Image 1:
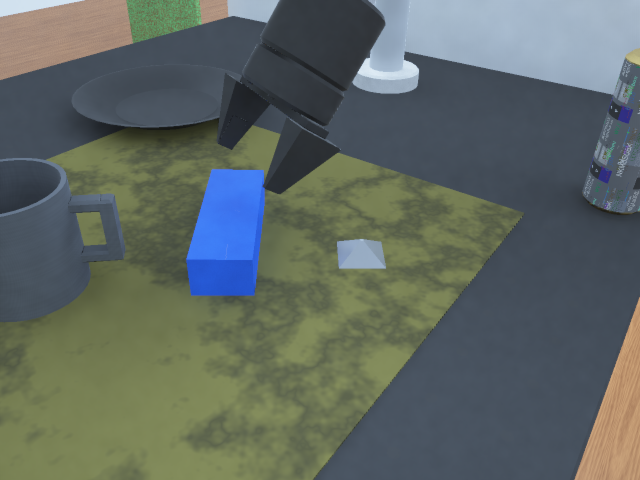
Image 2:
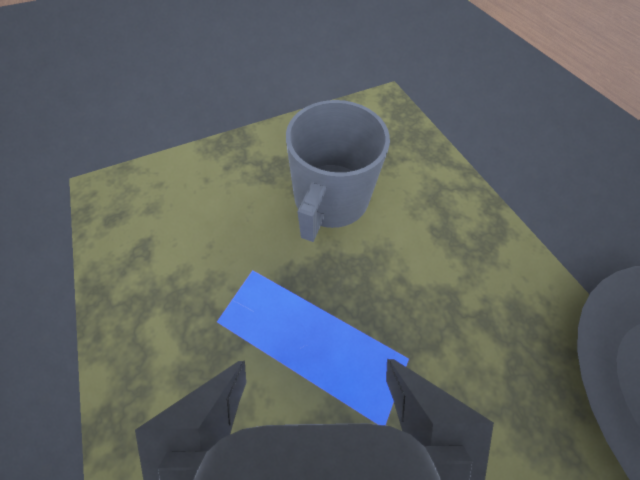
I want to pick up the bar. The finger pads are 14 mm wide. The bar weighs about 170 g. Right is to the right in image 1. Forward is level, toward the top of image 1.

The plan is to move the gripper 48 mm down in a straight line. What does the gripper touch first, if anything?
The bar
